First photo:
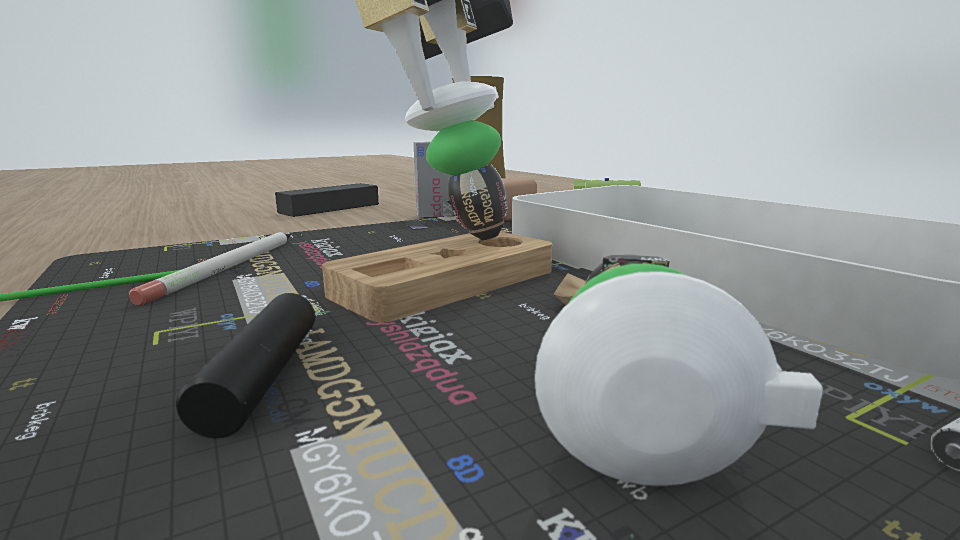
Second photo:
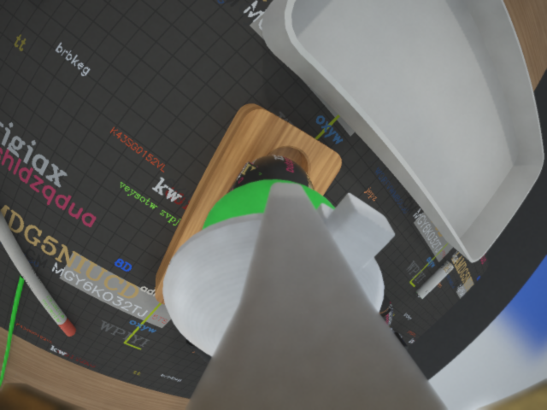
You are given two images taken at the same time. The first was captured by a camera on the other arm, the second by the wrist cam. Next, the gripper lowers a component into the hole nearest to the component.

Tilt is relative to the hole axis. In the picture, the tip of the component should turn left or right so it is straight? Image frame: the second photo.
left
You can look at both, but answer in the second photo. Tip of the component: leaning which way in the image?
Right
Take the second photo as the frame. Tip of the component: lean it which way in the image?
Left
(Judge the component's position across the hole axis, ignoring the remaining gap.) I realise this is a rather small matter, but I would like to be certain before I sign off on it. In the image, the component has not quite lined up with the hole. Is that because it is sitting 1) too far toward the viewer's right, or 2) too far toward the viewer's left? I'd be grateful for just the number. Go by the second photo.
2
